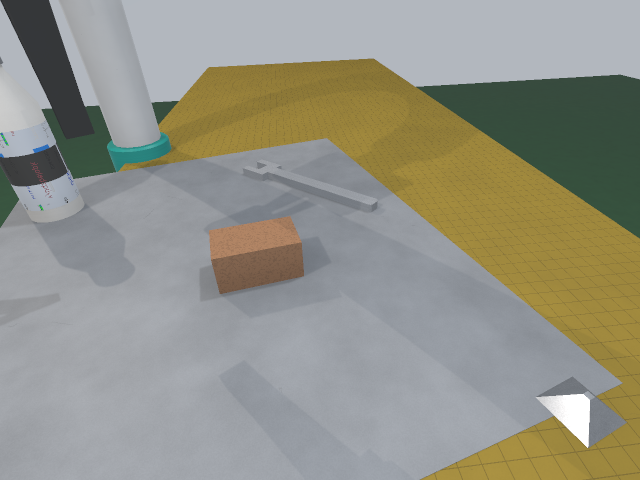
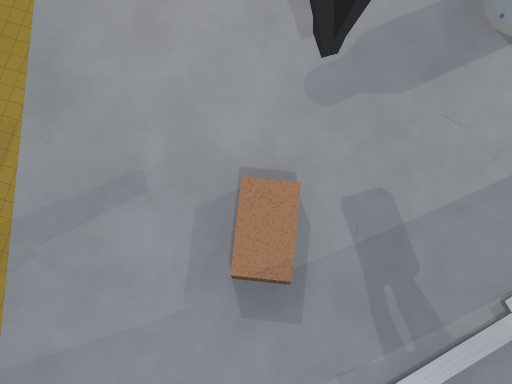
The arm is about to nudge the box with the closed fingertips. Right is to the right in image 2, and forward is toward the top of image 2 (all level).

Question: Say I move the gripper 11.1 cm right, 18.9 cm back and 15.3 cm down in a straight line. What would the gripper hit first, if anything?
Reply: The table
